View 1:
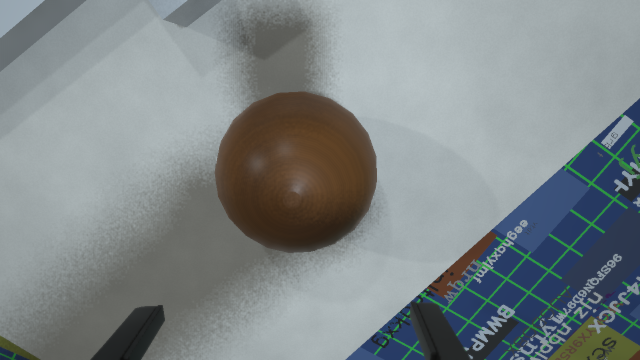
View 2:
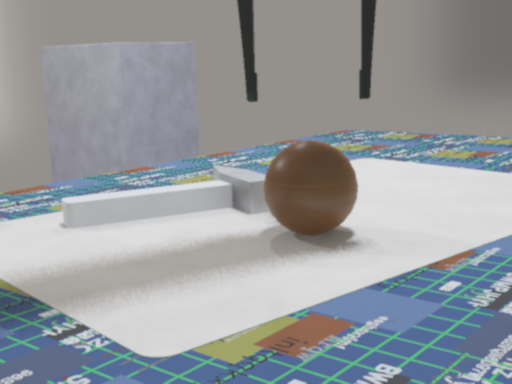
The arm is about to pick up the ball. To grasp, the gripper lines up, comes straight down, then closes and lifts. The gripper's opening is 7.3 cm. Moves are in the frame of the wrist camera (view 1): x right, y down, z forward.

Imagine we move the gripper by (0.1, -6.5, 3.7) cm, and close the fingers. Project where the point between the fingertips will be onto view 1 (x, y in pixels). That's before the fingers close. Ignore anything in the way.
(298, 114)

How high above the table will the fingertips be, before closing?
5.0 cm

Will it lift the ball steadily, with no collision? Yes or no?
No

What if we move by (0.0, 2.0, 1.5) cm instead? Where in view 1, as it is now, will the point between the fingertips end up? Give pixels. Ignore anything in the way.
(291, 354)

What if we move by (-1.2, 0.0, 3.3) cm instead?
(263, 279)
